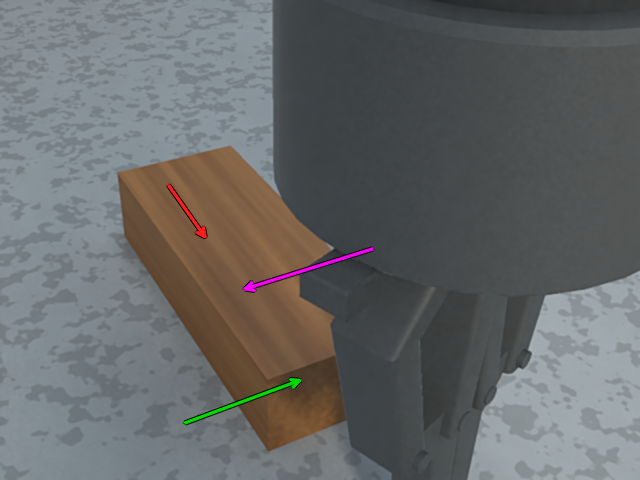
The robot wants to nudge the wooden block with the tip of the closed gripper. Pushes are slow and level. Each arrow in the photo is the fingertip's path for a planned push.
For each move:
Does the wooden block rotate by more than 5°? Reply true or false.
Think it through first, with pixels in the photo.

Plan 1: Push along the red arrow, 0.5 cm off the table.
Center of mass: (246, 276)
Path: (169, 185) to (204, 236)
The line of the push goes through the center of mass.
That leaves almost no lever to turn it.
Answer: false
